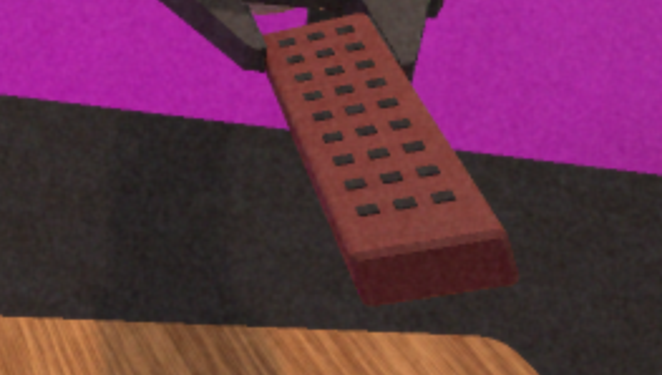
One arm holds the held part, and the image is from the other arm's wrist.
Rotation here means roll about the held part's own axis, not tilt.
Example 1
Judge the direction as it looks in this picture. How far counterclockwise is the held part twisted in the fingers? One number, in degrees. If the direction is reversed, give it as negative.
21

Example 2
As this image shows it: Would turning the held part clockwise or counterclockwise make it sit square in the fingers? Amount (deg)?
21° clockwise
